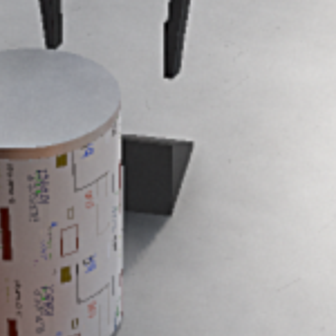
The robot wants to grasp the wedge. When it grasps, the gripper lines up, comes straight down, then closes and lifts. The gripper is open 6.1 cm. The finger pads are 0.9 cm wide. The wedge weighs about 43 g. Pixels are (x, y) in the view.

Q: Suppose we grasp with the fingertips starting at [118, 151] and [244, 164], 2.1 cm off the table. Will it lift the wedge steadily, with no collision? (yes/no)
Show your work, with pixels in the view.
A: Way in: a finger hits the wedge at [105, 135].
Answer: no
